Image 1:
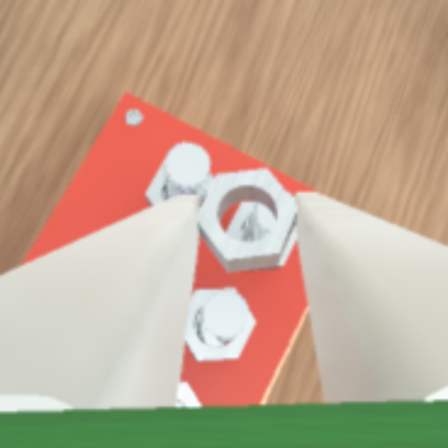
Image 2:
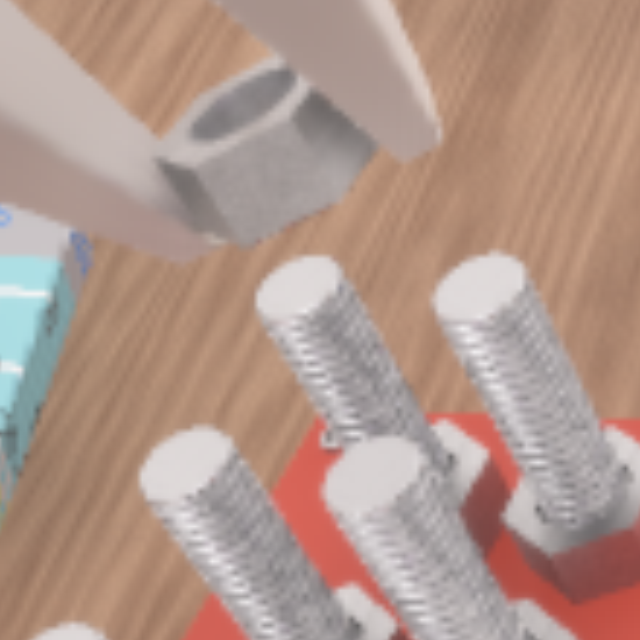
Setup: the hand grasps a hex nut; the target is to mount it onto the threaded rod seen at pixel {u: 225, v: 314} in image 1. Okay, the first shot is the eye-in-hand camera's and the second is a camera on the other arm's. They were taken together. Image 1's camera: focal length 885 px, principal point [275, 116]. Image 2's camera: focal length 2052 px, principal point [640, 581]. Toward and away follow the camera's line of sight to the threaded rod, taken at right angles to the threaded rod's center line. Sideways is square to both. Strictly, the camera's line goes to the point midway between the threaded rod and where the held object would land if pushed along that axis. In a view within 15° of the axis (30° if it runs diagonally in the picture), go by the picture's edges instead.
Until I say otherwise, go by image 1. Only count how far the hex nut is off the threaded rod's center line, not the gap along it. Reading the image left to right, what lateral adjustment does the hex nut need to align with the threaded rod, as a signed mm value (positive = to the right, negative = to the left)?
-2.4 mm
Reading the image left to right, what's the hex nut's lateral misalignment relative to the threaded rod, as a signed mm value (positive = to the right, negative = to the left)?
+2.4 mm
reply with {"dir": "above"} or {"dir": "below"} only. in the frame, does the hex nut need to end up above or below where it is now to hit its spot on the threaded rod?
{"dir": "below"}
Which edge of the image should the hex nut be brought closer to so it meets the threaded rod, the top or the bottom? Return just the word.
bottom
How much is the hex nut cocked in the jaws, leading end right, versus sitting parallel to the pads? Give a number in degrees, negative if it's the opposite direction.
0
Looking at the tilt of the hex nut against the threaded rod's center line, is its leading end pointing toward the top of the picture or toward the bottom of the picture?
down
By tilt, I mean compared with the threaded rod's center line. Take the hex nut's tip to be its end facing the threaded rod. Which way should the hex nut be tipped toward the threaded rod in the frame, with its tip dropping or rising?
rising
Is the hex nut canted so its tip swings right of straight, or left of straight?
Right
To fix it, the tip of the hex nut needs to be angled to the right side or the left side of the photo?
It needs to be angled to the left side.
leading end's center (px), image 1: [247, 228]
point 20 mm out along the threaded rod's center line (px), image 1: [233, 305]
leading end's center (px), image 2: [295, 186]
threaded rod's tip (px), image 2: [370, 472]
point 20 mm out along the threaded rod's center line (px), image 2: [269, 308]
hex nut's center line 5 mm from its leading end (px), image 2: [264, 139]
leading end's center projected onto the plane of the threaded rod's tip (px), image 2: [396, 362]
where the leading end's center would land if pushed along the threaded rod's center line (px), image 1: [238, 245]
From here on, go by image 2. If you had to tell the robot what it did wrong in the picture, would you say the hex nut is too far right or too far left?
I'd say it's too far right.
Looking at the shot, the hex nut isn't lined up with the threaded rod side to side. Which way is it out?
Right
